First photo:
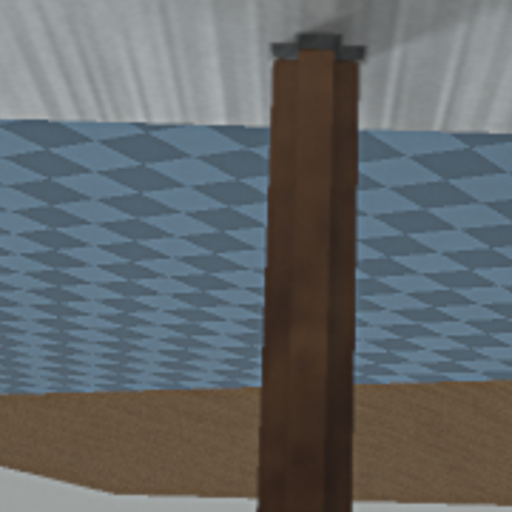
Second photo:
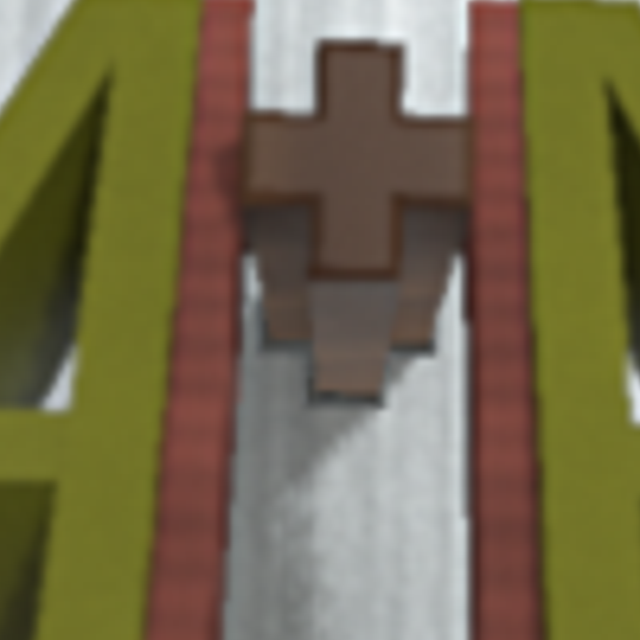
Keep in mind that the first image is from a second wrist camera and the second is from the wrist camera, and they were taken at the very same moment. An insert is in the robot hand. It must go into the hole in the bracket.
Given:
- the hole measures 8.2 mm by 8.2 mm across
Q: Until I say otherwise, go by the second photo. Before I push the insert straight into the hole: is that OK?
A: Yes. It's lined up and straight, so push it straight in.
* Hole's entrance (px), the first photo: [318, 53]
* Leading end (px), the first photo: [316, 64]
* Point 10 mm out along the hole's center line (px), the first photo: [315, 160]
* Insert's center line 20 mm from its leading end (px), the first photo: [310, 284]
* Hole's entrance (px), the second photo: [347, 311]
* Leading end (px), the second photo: [351, 310]
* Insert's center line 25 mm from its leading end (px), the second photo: [353, 260]
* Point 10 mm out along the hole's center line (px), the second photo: [348, 294]
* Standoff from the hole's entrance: 1.1 mm
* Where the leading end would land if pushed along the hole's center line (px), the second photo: [351, 311]
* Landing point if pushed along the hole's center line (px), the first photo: [316, 53]
